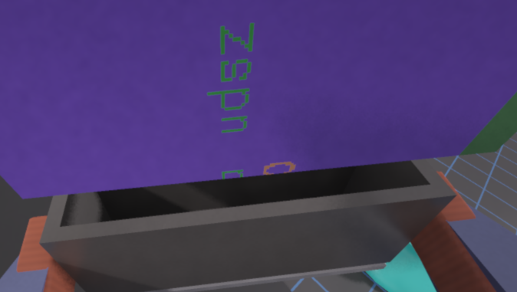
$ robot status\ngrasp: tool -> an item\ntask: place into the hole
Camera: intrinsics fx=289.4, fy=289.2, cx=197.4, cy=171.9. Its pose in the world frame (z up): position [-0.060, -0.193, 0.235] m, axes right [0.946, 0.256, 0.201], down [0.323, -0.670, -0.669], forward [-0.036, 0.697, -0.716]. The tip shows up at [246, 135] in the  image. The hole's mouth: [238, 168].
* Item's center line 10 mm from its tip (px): [249, 84]
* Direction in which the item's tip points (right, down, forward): [0.07, 0.64, 0.77]
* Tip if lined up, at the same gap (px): [241, 120]
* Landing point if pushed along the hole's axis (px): [241, 183]
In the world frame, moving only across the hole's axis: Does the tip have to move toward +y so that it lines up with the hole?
Yes
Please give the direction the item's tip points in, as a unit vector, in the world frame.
[0.25, 0.13, -0.96]
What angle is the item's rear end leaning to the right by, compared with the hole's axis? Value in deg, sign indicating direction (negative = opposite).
-1
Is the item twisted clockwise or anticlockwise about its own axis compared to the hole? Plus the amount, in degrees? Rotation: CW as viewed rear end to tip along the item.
2 degrees clockwise
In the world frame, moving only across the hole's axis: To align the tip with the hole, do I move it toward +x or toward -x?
-x
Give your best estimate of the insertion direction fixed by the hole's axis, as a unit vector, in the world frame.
[0.24, 0.09, -0.97]
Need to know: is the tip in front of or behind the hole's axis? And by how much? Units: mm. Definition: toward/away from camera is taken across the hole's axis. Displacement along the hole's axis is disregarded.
4.1 mm in front
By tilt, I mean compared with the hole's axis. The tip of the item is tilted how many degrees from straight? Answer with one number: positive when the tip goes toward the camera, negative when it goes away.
-2°
